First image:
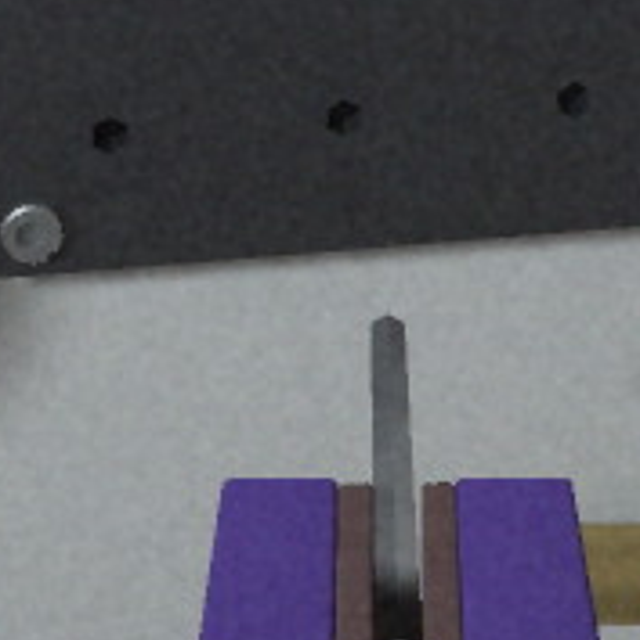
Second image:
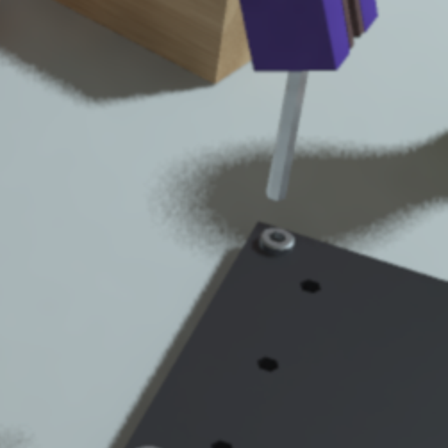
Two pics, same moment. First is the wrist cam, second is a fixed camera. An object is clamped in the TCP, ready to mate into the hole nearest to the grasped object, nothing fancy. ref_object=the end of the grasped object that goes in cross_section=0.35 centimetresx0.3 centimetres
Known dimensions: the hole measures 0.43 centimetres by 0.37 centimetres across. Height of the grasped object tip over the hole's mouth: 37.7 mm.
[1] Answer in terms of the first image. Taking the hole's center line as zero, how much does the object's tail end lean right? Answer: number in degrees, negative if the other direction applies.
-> -5
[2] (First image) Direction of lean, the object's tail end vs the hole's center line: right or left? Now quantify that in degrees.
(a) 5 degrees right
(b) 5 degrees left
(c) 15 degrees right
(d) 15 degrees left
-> b
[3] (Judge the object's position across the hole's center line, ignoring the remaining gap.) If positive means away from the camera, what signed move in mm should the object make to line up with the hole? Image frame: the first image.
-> -3.4 mm
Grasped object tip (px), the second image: x=275, y=196
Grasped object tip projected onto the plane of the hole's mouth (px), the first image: x=350, y=147
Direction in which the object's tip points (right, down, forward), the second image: [-0.07, 0.88, 0.47]
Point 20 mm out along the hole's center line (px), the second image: x=281, y=279
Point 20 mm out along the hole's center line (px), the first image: x=361, y=202
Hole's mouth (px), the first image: x=344, y=118
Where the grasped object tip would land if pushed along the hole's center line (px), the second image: x=249, y=359
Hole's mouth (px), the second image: x=267, y=364
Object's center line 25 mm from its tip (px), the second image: x=298, y=74
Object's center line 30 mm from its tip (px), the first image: x=396, y=560
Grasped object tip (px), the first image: x=387, y=331
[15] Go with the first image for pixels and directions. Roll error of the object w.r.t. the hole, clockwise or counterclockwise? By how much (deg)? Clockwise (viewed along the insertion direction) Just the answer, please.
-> Clockwise, 2 degrees
